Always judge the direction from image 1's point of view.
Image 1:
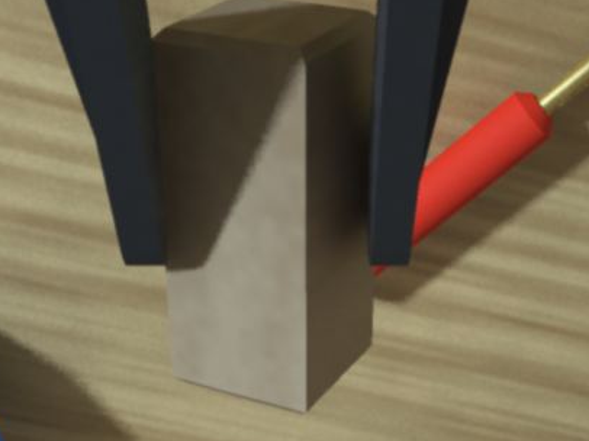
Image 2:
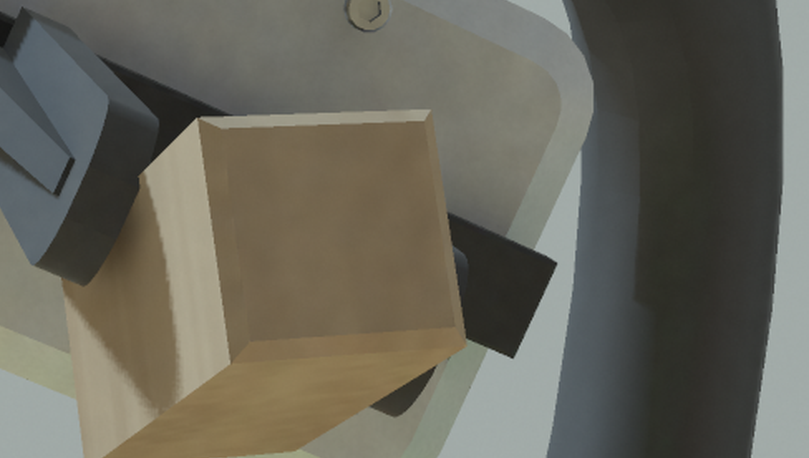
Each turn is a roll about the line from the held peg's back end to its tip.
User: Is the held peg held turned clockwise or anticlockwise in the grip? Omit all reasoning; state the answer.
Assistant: Clockwise

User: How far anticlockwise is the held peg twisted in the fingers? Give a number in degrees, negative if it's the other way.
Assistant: -27
